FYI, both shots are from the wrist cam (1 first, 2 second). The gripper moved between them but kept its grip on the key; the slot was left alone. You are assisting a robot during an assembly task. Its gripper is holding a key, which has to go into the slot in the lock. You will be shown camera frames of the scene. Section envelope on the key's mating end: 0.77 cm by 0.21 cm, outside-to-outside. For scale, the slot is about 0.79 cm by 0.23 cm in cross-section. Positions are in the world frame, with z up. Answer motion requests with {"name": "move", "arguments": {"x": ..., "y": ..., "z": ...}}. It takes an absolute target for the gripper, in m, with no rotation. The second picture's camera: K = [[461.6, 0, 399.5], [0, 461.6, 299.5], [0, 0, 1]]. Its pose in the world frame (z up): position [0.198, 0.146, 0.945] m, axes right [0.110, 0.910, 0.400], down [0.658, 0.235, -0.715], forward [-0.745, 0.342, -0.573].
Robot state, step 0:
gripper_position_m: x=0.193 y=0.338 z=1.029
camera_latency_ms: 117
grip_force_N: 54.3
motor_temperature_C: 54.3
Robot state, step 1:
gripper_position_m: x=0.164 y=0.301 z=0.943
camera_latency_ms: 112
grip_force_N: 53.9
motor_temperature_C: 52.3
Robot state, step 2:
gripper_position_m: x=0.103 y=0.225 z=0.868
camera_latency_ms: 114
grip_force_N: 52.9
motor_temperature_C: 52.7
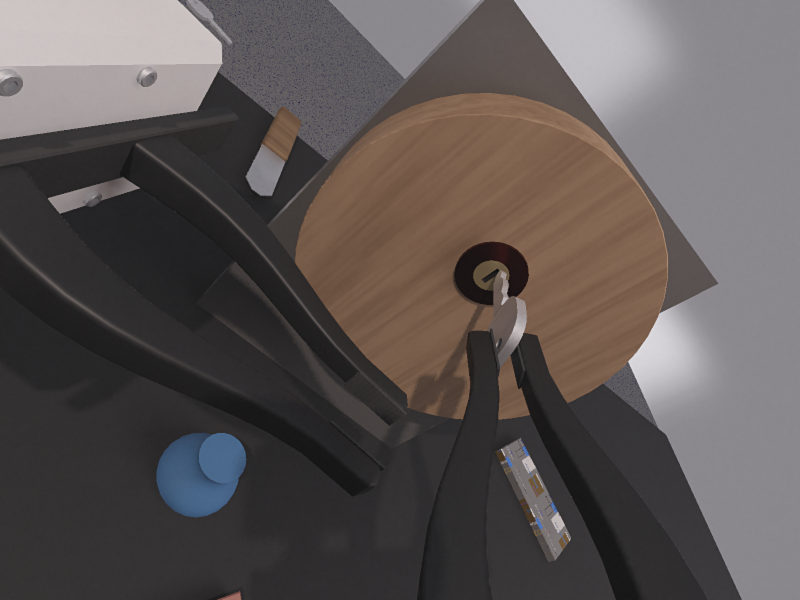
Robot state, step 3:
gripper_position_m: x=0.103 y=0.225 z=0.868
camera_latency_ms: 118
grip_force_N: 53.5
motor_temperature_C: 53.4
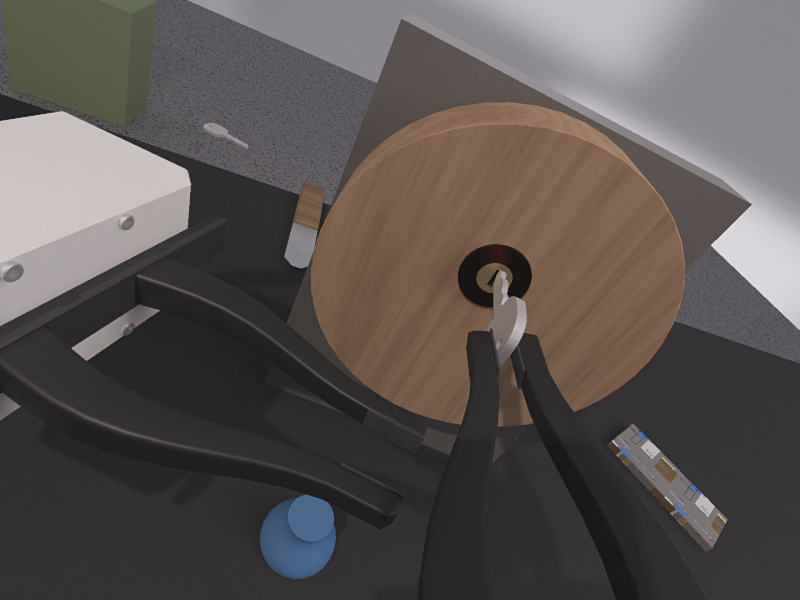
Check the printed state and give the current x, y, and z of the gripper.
x=0.103 y=0.225 z=0.868
